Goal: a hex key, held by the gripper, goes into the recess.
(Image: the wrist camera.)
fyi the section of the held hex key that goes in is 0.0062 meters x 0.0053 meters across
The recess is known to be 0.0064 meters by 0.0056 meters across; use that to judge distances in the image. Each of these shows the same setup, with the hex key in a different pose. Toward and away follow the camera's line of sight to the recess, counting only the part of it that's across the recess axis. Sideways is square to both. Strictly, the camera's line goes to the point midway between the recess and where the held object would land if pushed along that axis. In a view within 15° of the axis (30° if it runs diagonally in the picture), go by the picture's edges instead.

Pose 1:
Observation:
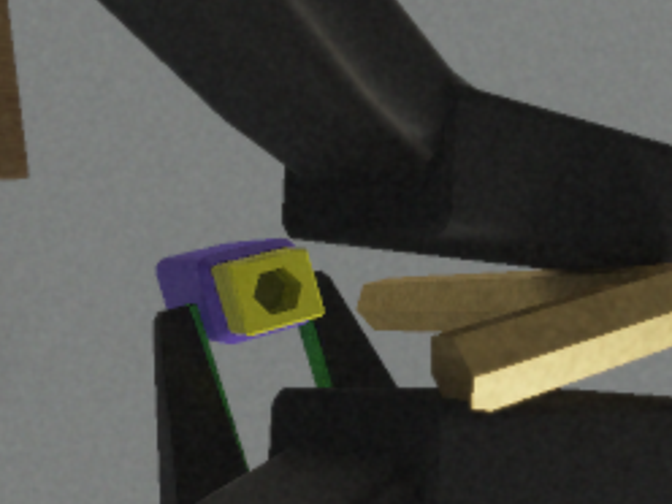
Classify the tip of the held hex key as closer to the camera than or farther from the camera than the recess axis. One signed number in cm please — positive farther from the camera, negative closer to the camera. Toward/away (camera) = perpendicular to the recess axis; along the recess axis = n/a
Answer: 0.4
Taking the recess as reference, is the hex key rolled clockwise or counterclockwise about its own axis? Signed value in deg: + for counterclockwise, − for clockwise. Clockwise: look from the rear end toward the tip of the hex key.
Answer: -1
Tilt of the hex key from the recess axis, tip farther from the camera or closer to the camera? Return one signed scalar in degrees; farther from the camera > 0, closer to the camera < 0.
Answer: -2

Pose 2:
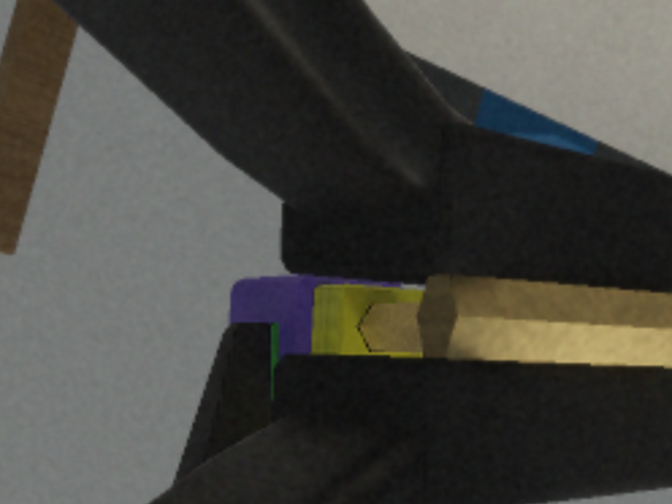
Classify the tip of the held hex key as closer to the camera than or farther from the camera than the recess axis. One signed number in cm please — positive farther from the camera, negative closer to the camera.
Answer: 0.0
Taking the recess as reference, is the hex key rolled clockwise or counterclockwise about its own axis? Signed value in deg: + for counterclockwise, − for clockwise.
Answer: 0
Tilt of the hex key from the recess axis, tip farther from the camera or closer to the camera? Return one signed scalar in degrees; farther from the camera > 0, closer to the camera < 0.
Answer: 0

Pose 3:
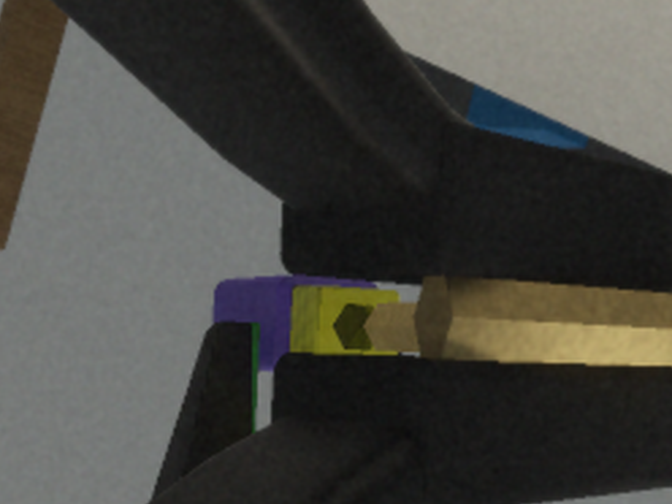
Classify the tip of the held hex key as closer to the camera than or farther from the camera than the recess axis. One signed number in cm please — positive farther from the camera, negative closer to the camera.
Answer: 0.0
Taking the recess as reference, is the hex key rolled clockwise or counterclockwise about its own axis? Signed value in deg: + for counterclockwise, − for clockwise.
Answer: 0
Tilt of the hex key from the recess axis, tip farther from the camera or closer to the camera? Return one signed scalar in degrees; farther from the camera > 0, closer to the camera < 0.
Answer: 2

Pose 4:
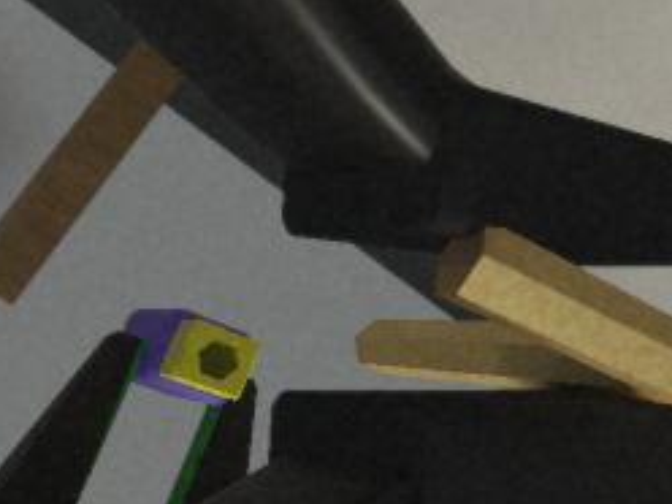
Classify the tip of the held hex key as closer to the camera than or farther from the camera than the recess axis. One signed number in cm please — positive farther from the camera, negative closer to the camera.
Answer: 0.1
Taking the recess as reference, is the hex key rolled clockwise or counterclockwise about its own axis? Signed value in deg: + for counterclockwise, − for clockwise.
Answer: 0
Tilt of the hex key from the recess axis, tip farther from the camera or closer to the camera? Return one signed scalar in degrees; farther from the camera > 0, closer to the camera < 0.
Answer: 0

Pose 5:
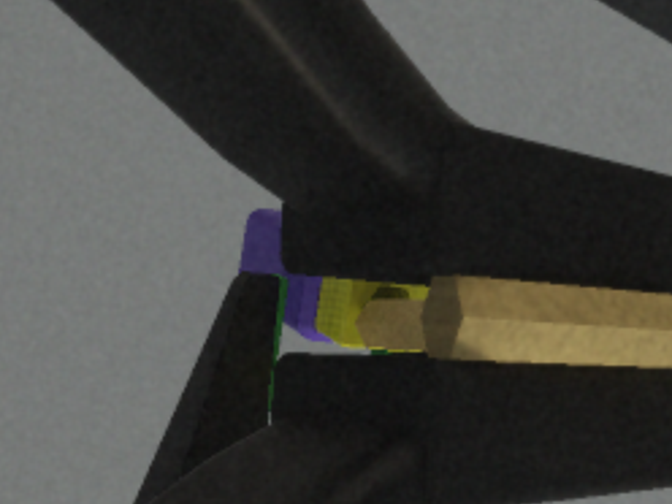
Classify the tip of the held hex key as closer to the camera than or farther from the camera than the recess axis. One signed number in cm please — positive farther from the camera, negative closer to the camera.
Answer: 0.0
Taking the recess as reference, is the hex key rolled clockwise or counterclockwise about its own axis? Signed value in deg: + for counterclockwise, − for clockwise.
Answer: 1

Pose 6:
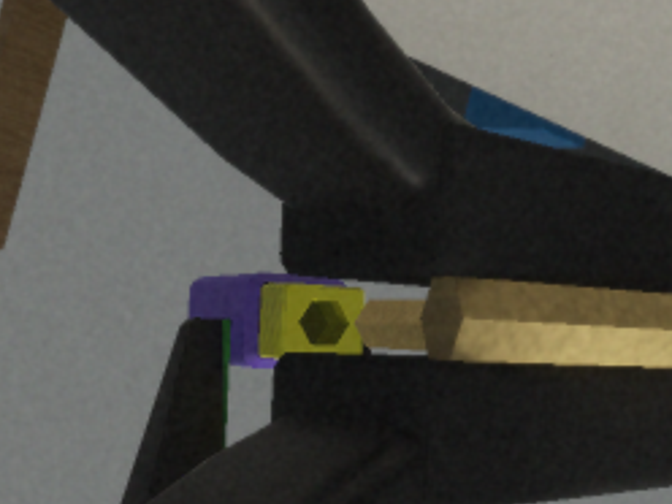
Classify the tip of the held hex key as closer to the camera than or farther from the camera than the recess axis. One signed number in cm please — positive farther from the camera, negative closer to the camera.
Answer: 0.0
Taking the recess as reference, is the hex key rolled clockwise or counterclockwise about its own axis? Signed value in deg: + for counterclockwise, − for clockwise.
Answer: 0
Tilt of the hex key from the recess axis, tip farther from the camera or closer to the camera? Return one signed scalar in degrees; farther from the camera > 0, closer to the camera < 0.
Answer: 0
